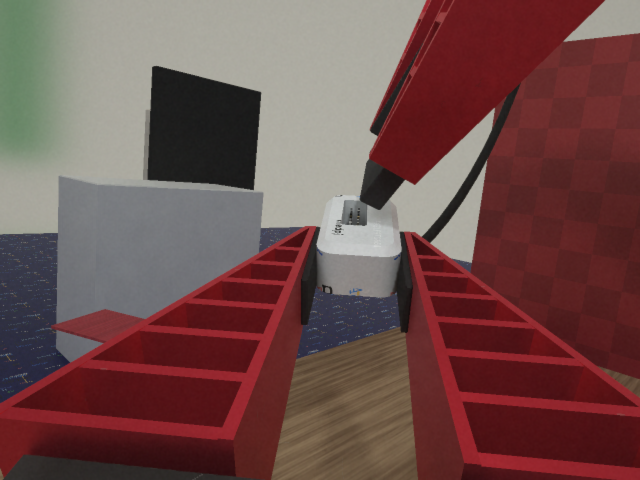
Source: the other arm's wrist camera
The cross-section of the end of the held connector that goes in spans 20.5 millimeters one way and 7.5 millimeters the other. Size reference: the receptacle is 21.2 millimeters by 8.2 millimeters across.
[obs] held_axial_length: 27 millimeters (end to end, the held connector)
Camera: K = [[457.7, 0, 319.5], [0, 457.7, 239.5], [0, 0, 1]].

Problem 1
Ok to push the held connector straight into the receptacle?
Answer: No. Tilt the held connector's back end 26.5 deg left and 20.7 deg away from the camera, pivoting on its leading end. Shift the held connector 0.005 m left. Then slide it straight in.
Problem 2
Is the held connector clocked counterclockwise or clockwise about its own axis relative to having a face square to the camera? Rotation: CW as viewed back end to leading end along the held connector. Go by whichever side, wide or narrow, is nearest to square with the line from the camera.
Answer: counterclockwise
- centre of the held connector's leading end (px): [372, 185]
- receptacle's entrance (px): [354, 212]
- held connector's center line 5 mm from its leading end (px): [380, 175]
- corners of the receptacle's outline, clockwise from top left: [344, 199], [367, 200], [366, 226], [340, 224]
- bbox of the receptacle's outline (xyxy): [340, 199, 367, 226]
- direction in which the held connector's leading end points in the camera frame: [-0.42, 0.58, 0.70]
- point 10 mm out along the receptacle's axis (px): [356, 183]
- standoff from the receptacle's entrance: 0.009 m
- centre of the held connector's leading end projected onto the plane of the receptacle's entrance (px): [370, 212]
